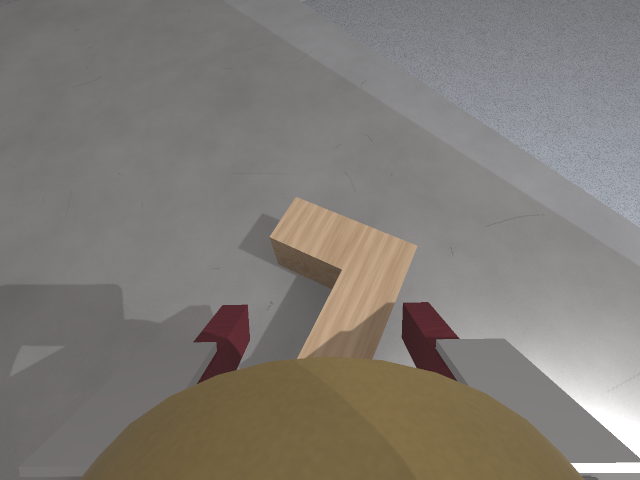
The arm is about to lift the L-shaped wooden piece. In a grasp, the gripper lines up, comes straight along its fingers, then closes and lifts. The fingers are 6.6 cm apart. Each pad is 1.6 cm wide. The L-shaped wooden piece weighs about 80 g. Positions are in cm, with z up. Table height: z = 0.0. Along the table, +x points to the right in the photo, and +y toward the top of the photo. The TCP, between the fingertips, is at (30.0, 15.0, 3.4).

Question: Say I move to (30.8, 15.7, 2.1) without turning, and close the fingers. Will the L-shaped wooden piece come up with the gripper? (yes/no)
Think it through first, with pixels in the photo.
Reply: Open fingertips: (272, 312) and (409, 310)
Their height above the table: 2.1 cm
Way in: clear.
The fingers overlap it by 2.2 cm from their tips.
Width at the pads: 4.3 cm
Once gripped, the pads press on it head-on.
Weight: about 80 g
Center of mass: (337, 307)
The pads can hold that.
Answer: yes
